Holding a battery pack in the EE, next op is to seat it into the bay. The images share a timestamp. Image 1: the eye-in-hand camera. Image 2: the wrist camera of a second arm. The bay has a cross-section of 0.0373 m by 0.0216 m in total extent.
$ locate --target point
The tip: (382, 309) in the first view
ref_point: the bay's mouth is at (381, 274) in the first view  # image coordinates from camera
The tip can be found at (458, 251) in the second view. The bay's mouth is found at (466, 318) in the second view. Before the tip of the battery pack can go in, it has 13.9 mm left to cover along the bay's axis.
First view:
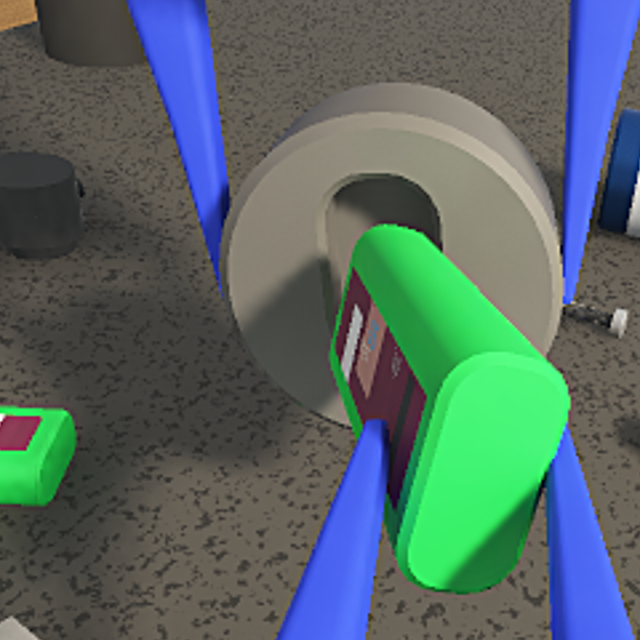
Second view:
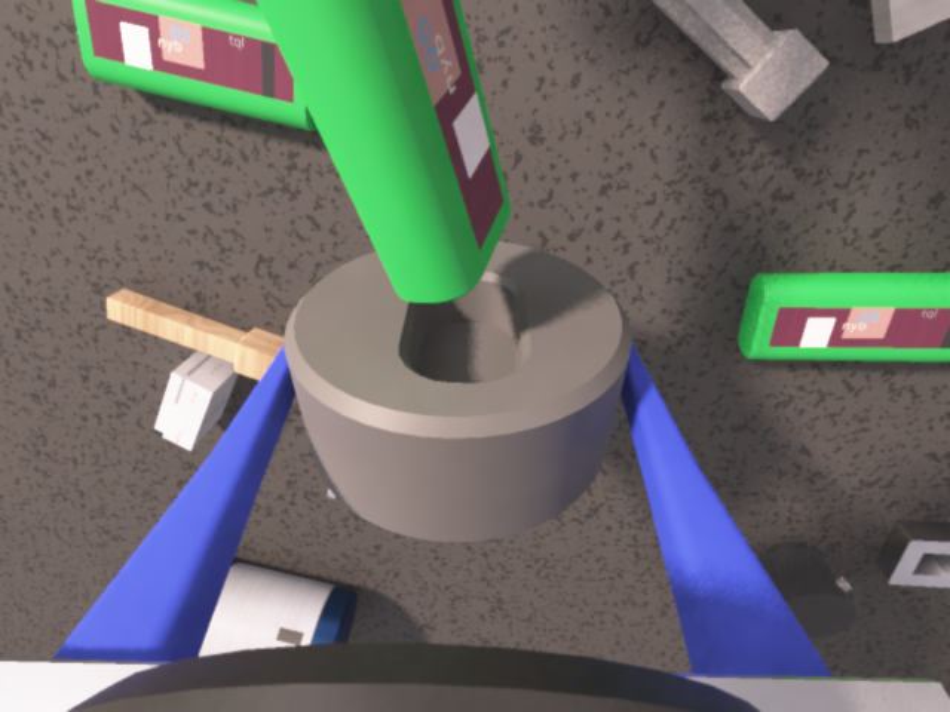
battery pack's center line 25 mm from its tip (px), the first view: (406, 350)
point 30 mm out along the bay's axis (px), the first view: (362, 337)
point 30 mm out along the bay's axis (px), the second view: (466, 166)
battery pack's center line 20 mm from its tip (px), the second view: (422, 148)
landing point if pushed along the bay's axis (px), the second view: (459, 313)
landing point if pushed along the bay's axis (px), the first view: (390, 281)
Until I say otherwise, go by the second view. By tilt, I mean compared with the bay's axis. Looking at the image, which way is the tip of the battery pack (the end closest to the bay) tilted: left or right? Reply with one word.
right
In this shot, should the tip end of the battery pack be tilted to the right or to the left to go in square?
It should be tilted to the left.
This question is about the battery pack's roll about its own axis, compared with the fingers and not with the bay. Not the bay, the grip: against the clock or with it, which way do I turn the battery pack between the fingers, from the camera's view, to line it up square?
against
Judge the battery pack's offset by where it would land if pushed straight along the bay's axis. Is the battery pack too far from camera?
Yes
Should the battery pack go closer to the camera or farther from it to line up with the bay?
Closer
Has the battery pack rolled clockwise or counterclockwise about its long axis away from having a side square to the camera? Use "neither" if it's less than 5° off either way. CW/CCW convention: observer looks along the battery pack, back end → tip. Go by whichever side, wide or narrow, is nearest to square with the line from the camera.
clockwise
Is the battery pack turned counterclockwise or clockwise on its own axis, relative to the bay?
clockwise
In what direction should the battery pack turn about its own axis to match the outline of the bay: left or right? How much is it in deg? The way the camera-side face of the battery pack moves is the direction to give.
18° right
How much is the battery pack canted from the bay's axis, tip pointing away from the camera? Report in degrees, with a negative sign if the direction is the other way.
+7
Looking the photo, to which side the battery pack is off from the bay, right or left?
Left
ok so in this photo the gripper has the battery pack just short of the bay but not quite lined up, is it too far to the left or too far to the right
too far to the left
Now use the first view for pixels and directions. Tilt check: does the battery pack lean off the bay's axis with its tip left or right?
left
